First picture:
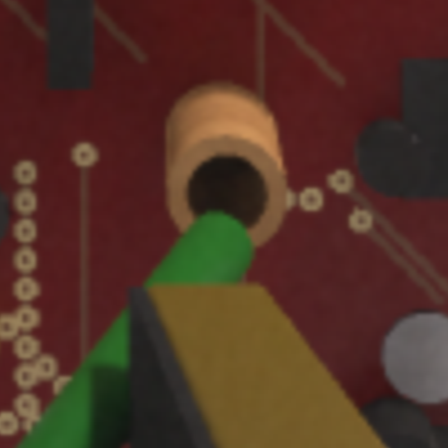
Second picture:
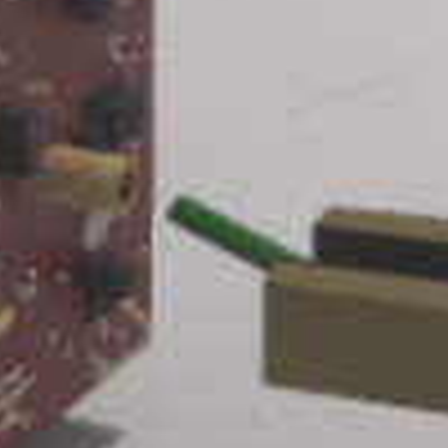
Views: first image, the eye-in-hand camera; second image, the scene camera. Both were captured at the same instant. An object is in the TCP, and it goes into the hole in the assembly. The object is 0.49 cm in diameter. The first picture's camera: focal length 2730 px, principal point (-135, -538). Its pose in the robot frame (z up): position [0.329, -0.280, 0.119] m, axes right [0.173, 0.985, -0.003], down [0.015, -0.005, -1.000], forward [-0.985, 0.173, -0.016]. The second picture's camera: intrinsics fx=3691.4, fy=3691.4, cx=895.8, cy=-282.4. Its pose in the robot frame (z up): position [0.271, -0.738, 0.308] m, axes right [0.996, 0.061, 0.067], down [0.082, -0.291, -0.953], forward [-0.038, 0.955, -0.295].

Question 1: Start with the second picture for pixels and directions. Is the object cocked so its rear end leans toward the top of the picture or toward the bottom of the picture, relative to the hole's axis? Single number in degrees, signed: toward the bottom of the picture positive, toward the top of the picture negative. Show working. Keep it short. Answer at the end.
Tip at (178, 208)
20 mm back along its center line: (270, 257)
If it were straight, that would be at (294, 234)
The difference has a component of 27.3 px toward the bottom of the picture
At about 6.67 px/mm, that's 27.3 / 6.67 = 4.1 mm
Its rear end leans asin(4.1 / 20) = 12° that way, so its tip points toward the top of the picture
Answer: 12
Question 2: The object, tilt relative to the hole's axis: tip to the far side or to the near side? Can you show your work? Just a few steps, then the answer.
If it were straight, the object would be seen about 64° from end-on
It's seen about 52° from end-on
Its rear end leans 64 - 52 = 12° to the near side, so its tip points to the far side
Answer: far side
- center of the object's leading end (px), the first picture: (219, 247)
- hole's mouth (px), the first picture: (227, 194)
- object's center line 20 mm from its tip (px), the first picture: (136, 358)
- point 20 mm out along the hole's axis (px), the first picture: (236, 279)
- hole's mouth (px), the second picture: (126, 188)
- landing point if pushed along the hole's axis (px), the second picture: (123, 196)
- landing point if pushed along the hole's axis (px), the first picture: (215, 207)
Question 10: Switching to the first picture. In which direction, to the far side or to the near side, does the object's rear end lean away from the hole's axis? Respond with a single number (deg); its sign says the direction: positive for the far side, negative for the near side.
3
